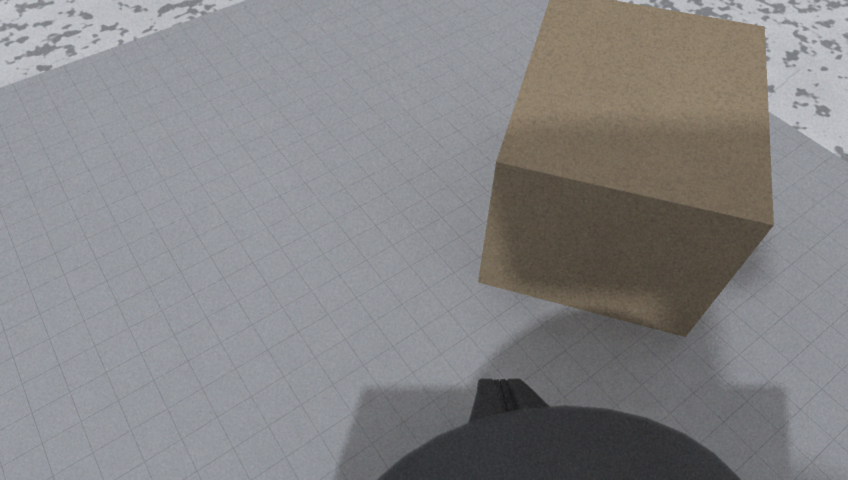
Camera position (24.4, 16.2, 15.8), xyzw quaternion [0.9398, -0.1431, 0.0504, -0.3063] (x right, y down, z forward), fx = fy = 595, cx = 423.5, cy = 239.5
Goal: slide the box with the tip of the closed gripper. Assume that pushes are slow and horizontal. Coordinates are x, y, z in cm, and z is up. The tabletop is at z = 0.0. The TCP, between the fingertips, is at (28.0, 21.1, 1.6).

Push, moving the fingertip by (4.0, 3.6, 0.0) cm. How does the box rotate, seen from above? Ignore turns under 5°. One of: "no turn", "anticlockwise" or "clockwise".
no turn

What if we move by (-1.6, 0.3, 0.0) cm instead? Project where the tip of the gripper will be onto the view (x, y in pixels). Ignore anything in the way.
(433, 398)

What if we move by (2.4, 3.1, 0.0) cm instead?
(535, 268)

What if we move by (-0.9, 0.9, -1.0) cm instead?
(452, 384)

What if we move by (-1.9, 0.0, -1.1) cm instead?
(425, 429)
